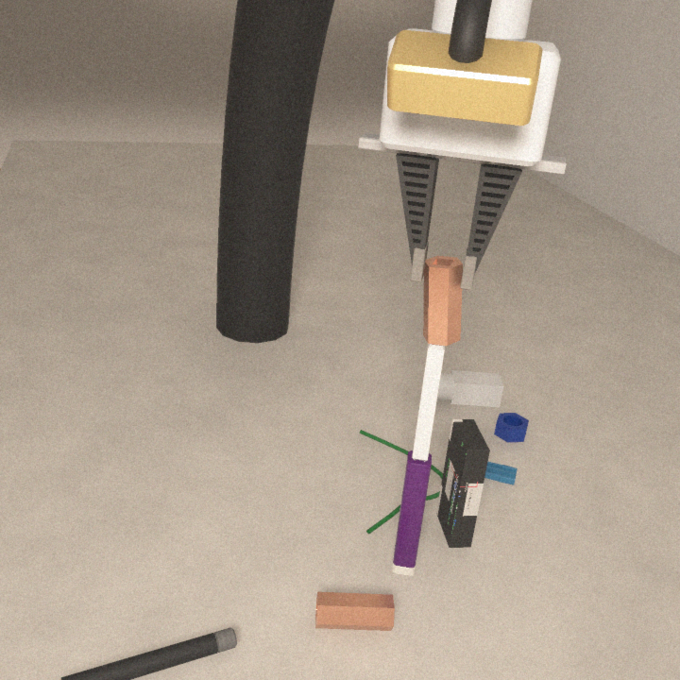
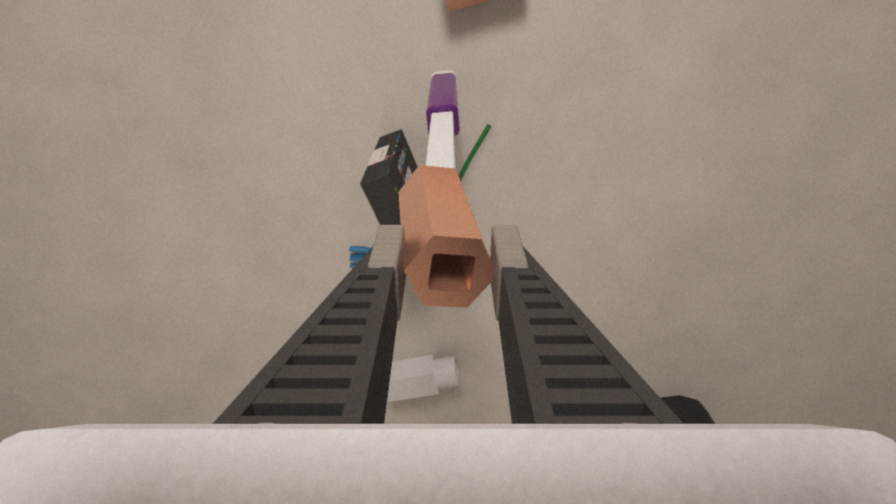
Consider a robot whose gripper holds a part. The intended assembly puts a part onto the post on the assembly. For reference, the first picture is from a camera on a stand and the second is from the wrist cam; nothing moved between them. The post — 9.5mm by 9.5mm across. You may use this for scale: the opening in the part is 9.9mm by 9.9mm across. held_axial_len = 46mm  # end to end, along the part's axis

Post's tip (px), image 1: [436, 342]
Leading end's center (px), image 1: [441, 338]
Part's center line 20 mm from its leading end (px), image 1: [442, 305]
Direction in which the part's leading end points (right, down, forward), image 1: [0.04, 0.90, 0.43]
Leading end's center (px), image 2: [433, 194]
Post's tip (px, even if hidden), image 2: [440, 188]
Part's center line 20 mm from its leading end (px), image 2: [439, 223]
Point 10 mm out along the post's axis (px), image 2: [440, 201]
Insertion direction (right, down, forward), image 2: [0.00, -0.50, 0.87]
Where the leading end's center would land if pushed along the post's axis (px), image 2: [433, 191]
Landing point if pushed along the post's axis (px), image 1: [440, 343]
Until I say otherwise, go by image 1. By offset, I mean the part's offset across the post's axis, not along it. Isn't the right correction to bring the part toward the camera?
Yes
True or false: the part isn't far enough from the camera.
False
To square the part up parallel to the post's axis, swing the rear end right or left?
Right
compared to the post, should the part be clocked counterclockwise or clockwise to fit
counterclockwise
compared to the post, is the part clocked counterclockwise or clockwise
clockwise
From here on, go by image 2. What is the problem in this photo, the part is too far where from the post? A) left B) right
A
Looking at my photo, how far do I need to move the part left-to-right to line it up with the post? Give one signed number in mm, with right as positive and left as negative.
+2.2 mm
